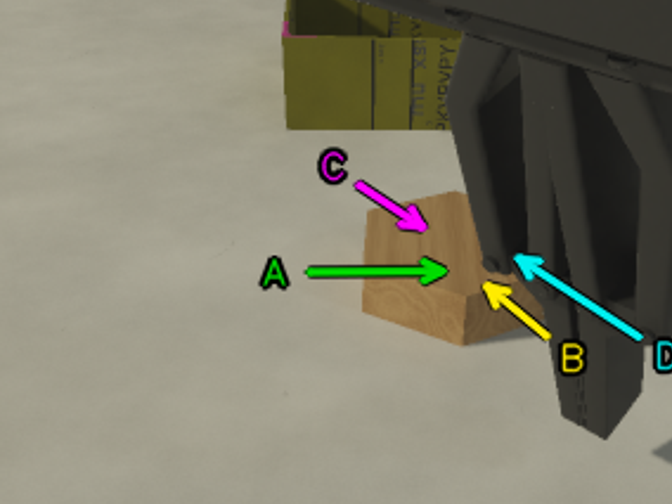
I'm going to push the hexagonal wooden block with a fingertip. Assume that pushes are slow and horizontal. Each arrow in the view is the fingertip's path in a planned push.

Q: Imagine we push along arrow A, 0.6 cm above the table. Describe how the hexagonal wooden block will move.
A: It slides along with almost no turn.
